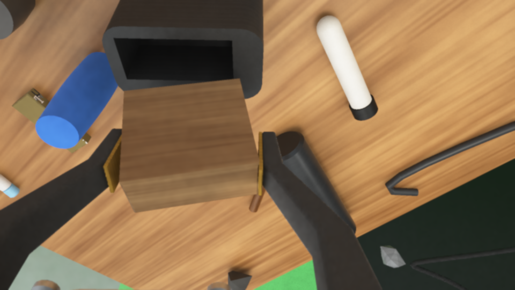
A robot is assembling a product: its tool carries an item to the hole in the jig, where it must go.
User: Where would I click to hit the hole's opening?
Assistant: [176, 60]
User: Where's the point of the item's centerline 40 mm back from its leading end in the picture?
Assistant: [193, 176]
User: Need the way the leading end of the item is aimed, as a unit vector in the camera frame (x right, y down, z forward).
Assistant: [-0.19, -0.77, 0.61]
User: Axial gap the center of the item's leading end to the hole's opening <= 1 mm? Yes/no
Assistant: no
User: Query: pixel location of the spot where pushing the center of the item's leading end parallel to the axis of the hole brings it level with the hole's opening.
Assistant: [189, 82]
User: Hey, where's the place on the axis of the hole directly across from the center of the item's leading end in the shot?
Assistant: [172, 79]
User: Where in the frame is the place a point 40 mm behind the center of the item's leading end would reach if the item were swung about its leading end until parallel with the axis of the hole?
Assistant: [171, 176]
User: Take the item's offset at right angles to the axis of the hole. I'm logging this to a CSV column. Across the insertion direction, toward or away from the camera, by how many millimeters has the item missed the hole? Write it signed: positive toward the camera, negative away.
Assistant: -10.5
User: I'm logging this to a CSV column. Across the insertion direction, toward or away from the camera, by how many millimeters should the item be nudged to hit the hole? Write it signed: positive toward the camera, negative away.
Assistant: 10.5
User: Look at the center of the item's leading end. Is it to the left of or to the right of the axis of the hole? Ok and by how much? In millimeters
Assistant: right, 7.3 mm
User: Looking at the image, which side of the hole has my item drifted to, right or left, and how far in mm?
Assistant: Right, 7.3 mm
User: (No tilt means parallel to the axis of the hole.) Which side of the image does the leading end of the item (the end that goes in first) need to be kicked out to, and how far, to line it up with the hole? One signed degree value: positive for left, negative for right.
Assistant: -11°
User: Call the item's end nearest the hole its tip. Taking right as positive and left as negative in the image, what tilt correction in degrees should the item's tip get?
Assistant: 11°
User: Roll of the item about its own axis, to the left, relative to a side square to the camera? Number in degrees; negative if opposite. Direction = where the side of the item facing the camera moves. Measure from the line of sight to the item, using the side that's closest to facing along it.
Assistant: 3
